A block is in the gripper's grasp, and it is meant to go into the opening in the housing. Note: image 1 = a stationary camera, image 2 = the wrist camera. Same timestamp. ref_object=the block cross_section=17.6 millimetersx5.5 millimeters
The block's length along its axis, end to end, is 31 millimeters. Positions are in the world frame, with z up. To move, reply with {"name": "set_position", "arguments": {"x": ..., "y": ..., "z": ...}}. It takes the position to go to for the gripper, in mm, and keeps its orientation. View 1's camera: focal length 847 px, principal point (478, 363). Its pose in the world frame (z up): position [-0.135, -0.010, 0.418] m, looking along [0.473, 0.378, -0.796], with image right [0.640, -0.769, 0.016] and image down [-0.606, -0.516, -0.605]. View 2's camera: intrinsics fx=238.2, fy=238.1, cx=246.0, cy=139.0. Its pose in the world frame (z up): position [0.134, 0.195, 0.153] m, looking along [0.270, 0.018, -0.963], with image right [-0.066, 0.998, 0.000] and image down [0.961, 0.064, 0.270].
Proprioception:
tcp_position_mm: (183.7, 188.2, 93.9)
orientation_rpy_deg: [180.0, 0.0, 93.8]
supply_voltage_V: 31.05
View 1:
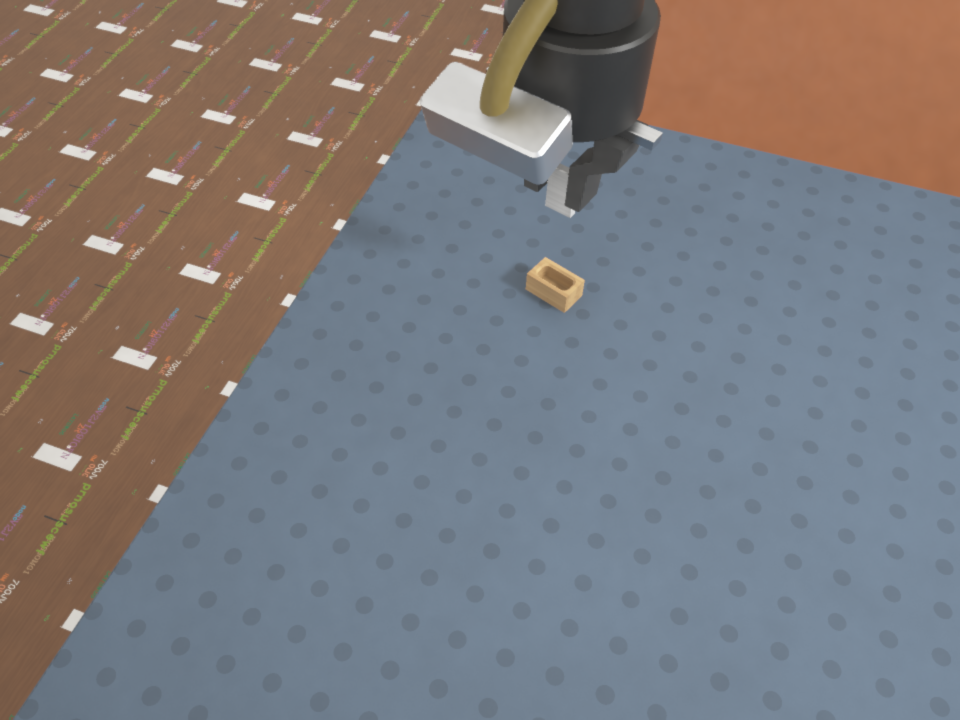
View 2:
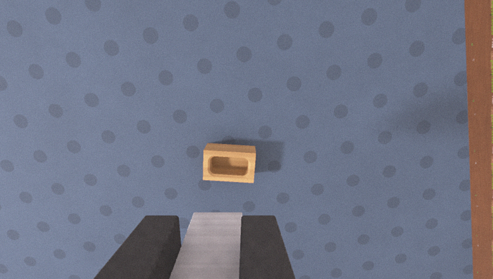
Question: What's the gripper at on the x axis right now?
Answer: 183.7

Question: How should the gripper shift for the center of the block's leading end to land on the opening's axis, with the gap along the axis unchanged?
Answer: {"name": "set_position", "arguments": {"x": 188.5, "y": 188.0, "z": 93.9}}

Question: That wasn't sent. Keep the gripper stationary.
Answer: {"name": "set_position", "arguments": {"x": 183.7, "y": 188.2, "z": 93.9}}
